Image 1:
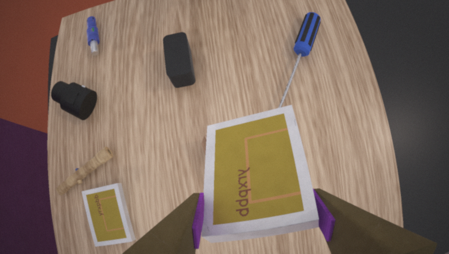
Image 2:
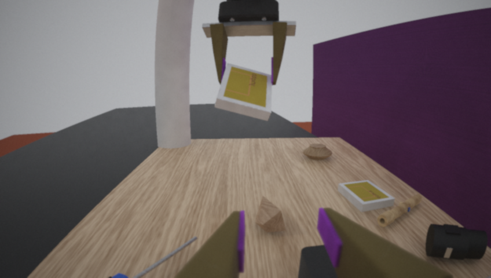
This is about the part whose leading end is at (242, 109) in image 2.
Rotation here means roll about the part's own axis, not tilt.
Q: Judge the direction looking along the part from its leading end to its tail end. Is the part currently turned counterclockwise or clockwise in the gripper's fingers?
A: Clockwise
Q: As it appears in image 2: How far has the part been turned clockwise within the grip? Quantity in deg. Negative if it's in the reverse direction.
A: 18
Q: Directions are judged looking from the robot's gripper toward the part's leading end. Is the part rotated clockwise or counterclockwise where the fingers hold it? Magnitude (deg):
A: 18° counterclockwise
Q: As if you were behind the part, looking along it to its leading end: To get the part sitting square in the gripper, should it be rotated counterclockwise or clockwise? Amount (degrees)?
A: 18° clockwise
